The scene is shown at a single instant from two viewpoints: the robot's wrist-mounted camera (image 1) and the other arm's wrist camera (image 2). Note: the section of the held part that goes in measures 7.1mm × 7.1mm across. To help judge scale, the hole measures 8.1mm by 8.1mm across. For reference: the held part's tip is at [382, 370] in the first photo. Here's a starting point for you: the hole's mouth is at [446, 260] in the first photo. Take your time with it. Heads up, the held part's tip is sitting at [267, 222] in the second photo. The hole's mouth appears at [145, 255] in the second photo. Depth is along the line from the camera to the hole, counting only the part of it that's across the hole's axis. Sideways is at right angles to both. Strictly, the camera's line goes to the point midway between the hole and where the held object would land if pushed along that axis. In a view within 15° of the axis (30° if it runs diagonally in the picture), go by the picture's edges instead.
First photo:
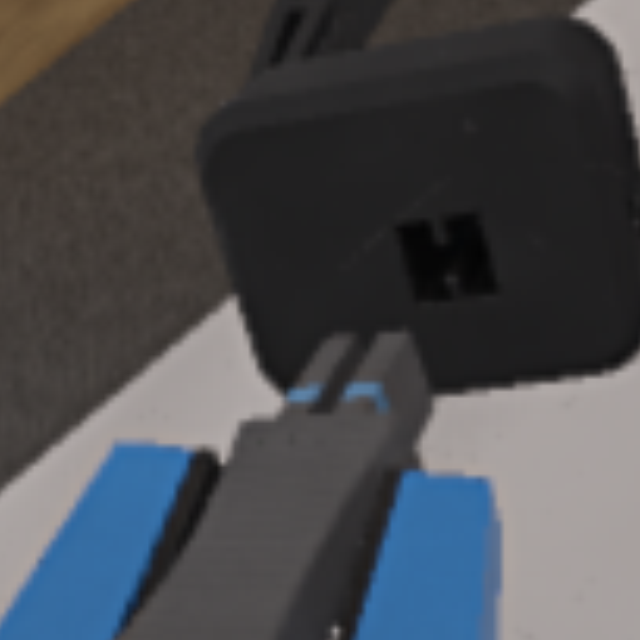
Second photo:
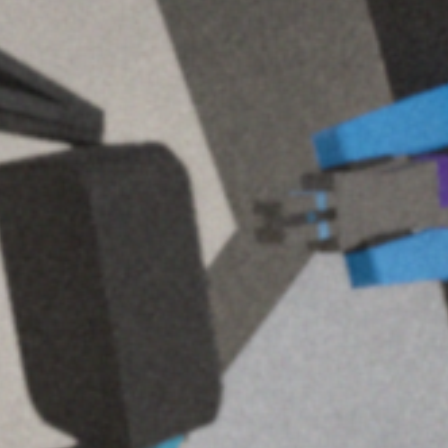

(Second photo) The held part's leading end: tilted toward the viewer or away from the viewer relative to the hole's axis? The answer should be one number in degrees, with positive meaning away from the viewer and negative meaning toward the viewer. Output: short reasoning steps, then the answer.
Leading end at [267, 222]
30 mm back along its center line: [392, 199]
If it were straight, that would be at [404, 185]
The difference has a component of 14.4 px away from the viewer
At about 4.18 px/mm, that's 14.4 / 4.18 = 3.4 mm
Its rear end leans asin(3.4 / 30) = 7° that way, so its leading end points toward the viewer
Final answer: -7
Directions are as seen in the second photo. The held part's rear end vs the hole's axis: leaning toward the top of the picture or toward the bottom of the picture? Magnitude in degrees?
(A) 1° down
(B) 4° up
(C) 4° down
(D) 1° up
C
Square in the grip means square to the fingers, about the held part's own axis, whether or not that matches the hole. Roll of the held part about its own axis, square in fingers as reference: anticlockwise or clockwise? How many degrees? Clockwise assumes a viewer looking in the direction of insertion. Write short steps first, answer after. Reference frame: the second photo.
Across its leading end, its midline runs from [266, 199] to [269, 244]
Square in the fingers, that would run from [263, 200] to [272, 244]
So it's rolled about 12° anticlockwise
Final answer: anticlockwise, 12°
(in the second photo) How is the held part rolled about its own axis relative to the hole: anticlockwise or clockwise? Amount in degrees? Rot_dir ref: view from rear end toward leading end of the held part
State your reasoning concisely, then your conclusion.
Across its leading end, its midline runs from [266, 199] to [269, 244]
Matched to the hole, that would run from [266, 199] to [269, 244]
So it's rolled about 0°
Final answer: 0°
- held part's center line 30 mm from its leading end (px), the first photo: [241, 621]
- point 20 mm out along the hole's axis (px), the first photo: [391, 354]
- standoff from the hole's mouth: 23.0 mm
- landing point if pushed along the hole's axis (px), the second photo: [145, 255]
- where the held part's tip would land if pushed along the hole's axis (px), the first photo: [446, 260]
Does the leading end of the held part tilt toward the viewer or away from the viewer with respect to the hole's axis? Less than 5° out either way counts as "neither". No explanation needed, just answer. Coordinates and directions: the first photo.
toward
